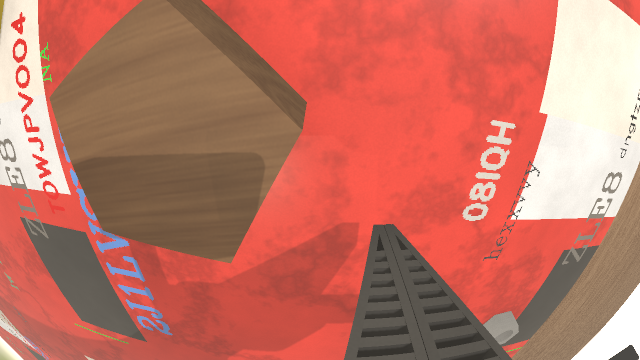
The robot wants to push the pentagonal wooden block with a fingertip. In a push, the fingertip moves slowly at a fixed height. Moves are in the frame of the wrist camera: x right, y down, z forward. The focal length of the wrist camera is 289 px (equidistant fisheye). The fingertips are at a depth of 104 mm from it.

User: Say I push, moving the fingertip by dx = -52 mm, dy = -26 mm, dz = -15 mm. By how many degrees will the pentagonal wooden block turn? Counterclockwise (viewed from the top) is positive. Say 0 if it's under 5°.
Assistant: 0

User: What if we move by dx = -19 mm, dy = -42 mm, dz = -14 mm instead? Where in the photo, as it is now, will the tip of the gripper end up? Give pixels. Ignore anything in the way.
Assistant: (331, 114)
